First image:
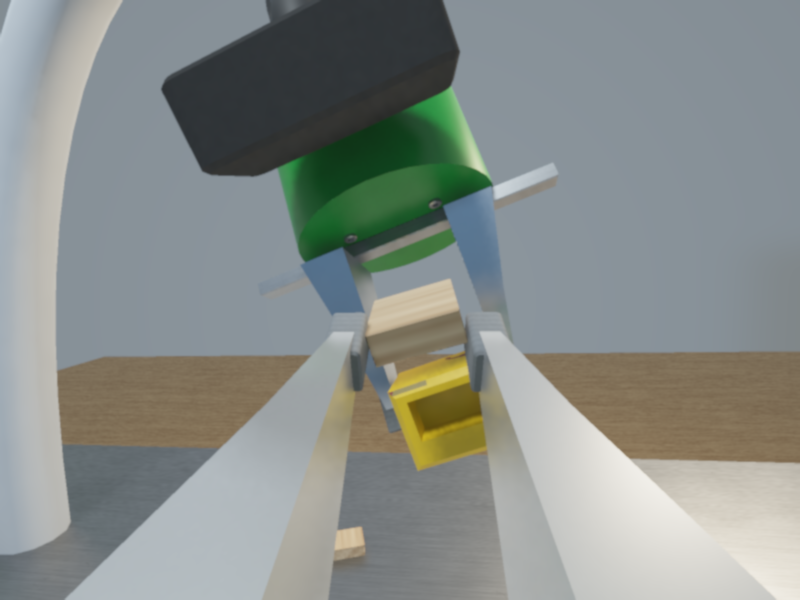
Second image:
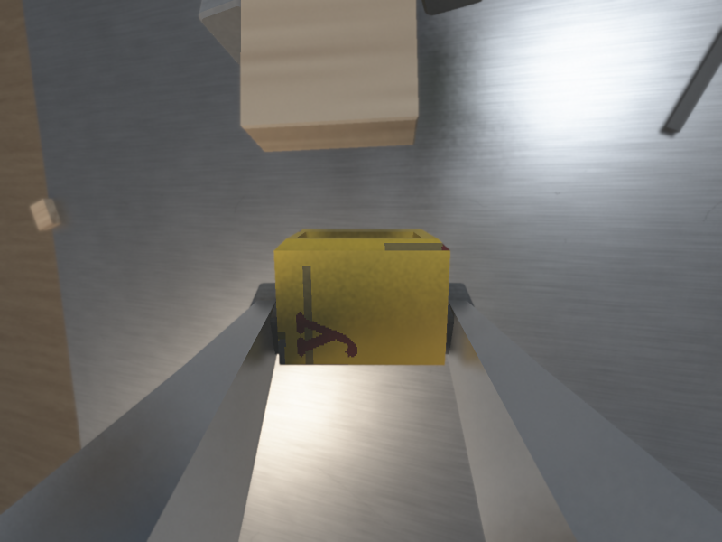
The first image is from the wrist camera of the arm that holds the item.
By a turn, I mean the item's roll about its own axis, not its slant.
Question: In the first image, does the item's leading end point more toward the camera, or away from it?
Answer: away

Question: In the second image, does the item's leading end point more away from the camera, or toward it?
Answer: toward

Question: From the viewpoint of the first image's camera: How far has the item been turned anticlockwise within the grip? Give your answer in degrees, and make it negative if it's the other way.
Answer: 16.6
